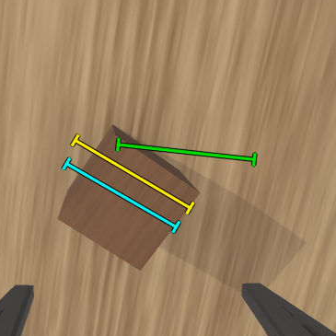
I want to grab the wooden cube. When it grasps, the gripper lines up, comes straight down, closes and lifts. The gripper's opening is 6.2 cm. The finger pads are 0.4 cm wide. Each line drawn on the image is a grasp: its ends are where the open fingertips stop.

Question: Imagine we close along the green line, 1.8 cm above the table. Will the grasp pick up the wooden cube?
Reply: No
